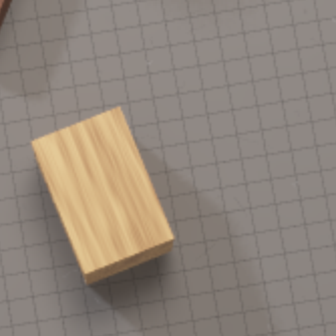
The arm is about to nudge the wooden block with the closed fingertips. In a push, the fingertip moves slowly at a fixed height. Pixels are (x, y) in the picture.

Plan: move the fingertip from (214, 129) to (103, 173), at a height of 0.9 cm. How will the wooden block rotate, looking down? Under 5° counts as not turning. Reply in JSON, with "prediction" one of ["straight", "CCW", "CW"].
{"prediction": "CCW"}

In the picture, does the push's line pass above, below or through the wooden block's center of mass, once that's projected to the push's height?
Above it

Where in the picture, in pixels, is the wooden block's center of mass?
(102, 197)

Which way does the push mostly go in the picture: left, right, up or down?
left
